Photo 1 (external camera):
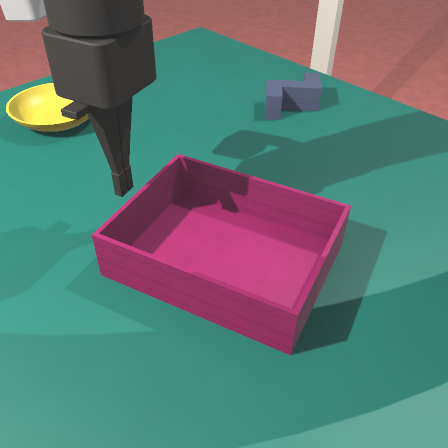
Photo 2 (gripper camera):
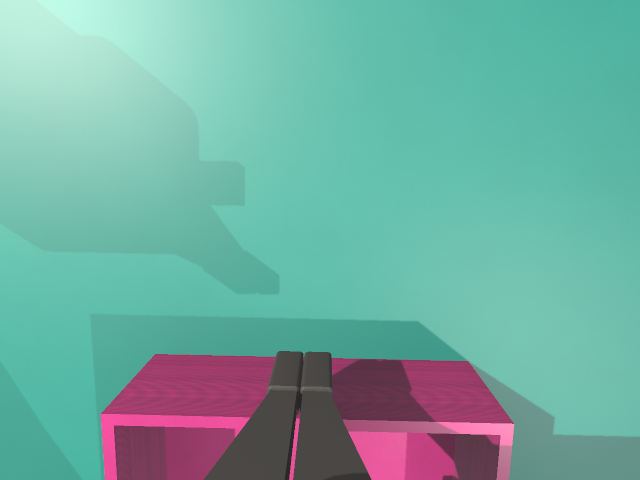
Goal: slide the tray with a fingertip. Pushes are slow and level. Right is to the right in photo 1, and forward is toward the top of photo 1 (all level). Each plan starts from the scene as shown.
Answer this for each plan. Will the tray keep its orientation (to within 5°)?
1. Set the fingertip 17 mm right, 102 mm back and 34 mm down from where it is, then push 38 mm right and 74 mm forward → No.
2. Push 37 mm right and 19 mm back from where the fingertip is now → Yes.
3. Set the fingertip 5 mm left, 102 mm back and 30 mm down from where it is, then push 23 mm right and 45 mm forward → No.
